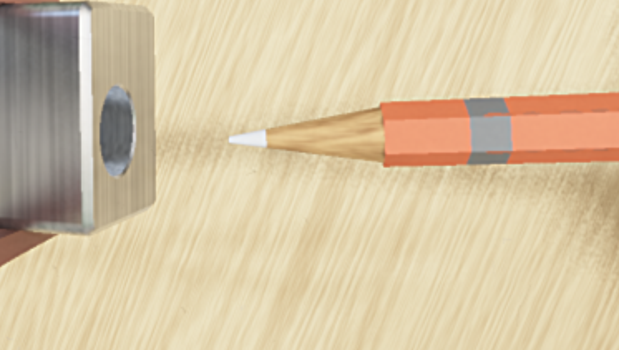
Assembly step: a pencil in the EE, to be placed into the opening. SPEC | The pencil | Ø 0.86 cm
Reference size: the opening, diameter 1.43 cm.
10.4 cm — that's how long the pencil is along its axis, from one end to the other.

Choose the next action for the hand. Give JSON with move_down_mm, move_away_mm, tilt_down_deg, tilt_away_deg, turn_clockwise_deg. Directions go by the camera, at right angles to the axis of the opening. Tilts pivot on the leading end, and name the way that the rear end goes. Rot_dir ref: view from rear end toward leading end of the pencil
{"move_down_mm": -0.8, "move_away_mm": 11.5, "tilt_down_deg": 4, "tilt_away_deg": -13, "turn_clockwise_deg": 0}

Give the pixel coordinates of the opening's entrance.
(118, 130)

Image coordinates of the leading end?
(229, 139)

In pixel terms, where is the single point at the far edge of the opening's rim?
(135, 131)

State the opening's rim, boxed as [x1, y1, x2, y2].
[100, 86, 135, 175]

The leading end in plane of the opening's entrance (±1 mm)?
no

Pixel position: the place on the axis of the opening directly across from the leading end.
(251, 135)

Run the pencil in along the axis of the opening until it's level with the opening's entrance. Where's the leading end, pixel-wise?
(88, 135)
